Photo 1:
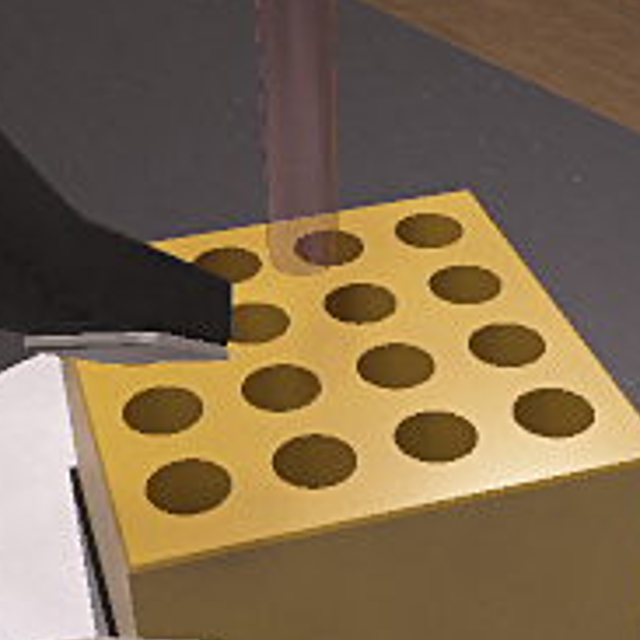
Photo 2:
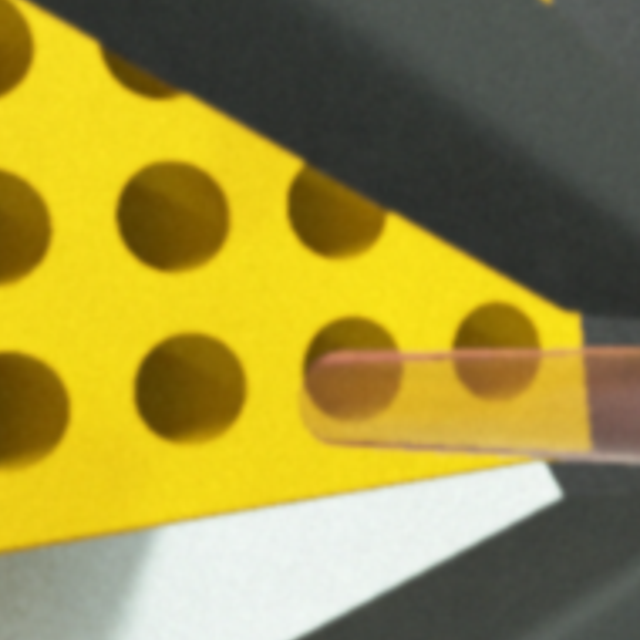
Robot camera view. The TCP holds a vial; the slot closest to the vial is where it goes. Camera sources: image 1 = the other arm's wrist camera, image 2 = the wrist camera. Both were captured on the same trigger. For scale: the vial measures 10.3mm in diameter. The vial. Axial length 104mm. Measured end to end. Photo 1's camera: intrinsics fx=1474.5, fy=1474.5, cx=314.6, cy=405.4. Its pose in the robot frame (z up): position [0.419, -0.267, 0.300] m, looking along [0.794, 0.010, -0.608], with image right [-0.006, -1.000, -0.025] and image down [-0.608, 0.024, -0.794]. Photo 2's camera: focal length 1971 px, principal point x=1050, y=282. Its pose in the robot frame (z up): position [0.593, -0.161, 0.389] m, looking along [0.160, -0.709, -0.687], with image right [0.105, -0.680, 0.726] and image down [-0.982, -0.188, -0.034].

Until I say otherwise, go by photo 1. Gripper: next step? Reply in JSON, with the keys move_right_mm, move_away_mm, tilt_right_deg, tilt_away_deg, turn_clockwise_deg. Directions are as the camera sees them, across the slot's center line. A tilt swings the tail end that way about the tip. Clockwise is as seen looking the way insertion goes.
{"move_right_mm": 0.6, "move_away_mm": 1.1, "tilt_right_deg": 0, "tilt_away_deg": 0, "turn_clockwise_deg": 0}
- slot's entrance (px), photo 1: x=314, y=461
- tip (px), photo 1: x=303, y=259
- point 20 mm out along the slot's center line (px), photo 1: x=311, y=363
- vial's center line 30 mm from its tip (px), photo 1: x=297, y=72
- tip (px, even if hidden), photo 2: x=339, y=399
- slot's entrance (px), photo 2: x=191, y=388
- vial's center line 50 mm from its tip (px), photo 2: x=597, y=404
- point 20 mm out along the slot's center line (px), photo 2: x=264, y=389
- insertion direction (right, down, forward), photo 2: [-0.73, 0.03, 0.69]
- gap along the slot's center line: 40 mm
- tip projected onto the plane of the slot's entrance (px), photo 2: x=184, y=397
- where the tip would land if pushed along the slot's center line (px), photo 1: x=310, y=465
